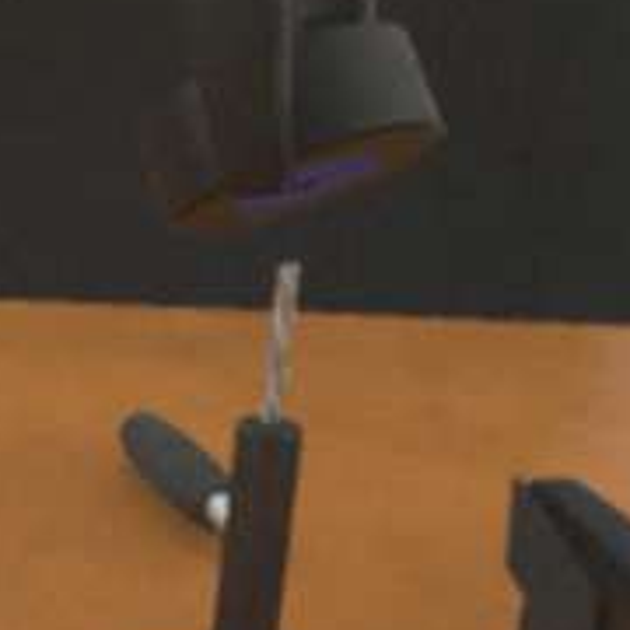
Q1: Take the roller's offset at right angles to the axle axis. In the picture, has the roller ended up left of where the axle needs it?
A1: No
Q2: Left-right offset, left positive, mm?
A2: -1 mm
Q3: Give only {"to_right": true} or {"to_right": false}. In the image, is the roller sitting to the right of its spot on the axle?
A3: {"to_right": true}
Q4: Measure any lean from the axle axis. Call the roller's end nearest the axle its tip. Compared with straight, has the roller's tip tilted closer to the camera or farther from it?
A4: Closer to the camera.
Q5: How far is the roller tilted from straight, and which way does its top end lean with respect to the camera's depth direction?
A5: 20 degrees, top end away from the camera
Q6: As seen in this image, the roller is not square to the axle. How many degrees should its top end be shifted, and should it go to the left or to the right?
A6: 27 degrees, to the right
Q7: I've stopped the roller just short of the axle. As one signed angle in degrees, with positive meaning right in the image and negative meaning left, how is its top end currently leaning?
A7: -27°
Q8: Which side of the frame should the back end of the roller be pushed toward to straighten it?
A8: Right
